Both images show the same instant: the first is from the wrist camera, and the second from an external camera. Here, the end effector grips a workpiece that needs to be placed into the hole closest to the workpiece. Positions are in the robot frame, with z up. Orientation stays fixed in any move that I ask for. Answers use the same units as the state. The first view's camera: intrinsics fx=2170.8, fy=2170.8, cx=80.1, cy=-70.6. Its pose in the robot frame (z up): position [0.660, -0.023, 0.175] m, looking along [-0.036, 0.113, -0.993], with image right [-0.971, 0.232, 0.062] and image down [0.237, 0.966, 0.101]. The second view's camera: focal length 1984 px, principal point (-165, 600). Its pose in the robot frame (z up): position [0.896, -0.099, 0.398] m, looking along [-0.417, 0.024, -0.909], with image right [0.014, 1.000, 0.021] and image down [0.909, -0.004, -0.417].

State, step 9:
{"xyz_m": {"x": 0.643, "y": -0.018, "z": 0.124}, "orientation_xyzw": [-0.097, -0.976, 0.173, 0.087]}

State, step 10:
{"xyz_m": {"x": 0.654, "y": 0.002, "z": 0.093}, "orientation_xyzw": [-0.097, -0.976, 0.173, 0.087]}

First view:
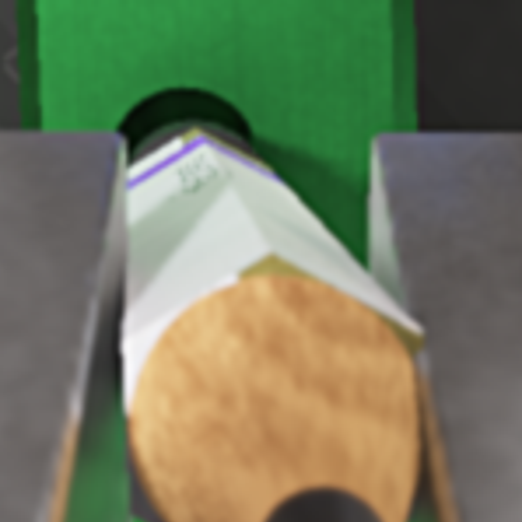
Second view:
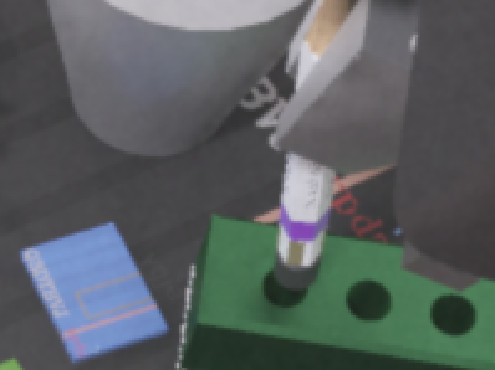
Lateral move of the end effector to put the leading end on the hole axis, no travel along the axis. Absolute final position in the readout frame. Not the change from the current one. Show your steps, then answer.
Now at {"x": 0.654, "y": 0.002, "z": 0.093}
Move by {"x": 0.001, "y": -0.001, "z": 0.000}
x: 0.654 + 0.001 = 0.655
y: 0.002 - 0.001 = 0.001
z: 0.093 + 0.000 = 0.093
So: {"x": 0.655, "y": 0.001, "z": 0.093}
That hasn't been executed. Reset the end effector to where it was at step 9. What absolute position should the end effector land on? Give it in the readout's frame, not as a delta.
{"x": 0.643, "y": -0.018, "z": 0.124}
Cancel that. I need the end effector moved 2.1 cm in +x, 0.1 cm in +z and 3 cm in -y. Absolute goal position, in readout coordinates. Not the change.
{"x": 0.675, "y": -0.028, "z": 0.094}
